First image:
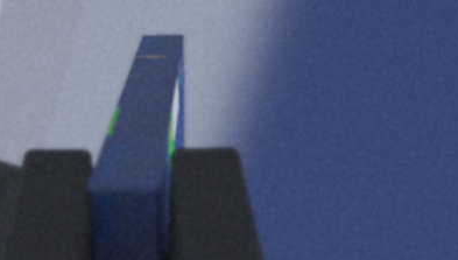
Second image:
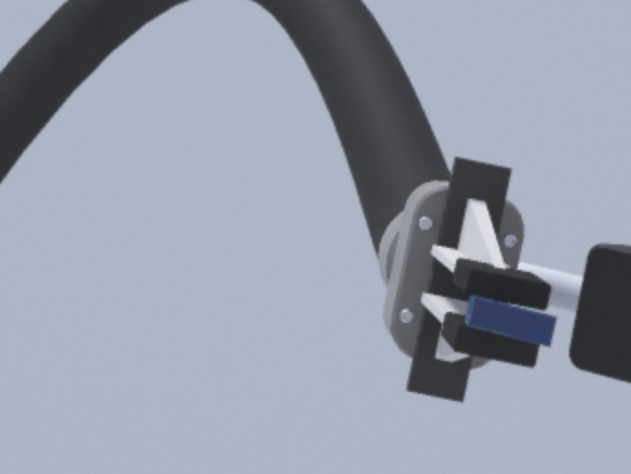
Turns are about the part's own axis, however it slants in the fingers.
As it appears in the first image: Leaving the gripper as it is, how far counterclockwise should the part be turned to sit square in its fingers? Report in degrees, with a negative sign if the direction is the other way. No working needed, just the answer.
-1.5
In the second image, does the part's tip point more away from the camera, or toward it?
toward
